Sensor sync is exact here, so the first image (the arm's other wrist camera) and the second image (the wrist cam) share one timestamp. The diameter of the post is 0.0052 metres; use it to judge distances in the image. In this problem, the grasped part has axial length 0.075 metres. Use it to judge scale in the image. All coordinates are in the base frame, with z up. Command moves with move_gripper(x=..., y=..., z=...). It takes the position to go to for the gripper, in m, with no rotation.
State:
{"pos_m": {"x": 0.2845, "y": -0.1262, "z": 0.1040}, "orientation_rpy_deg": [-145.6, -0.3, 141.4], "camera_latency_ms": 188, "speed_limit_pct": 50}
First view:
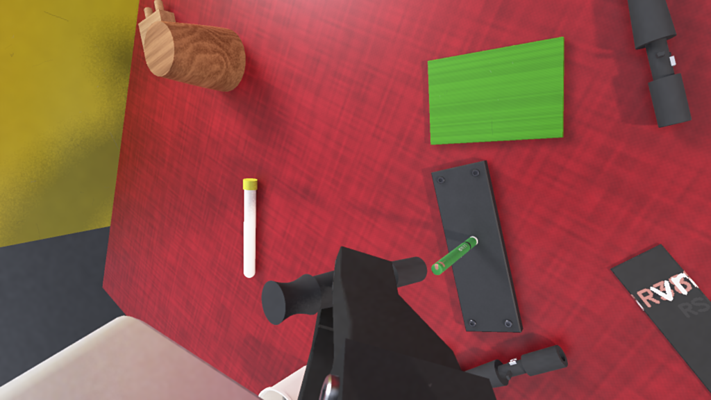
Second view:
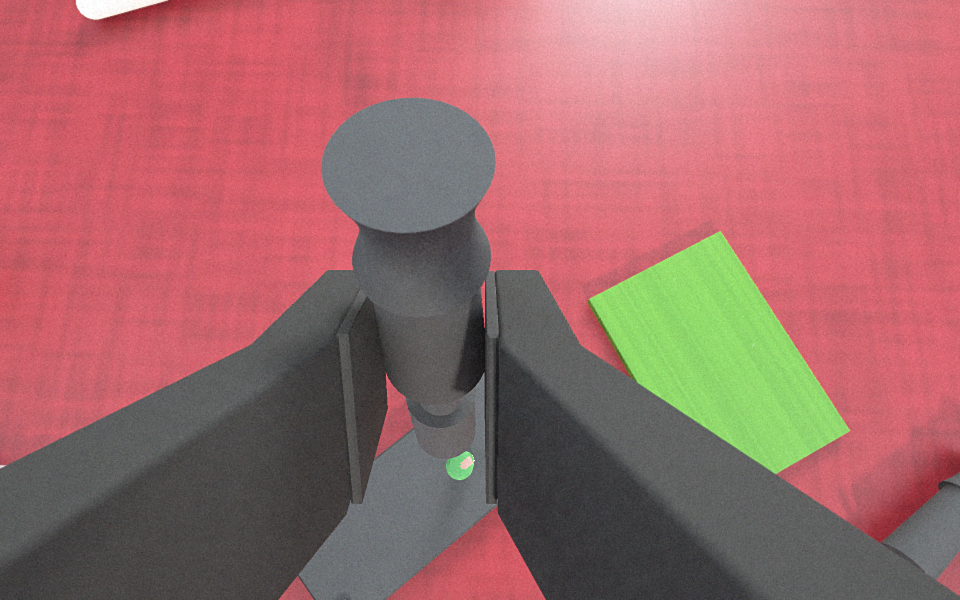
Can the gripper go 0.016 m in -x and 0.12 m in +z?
move_gripper(x=0.2685, y=-0.1262, z=0.2240)
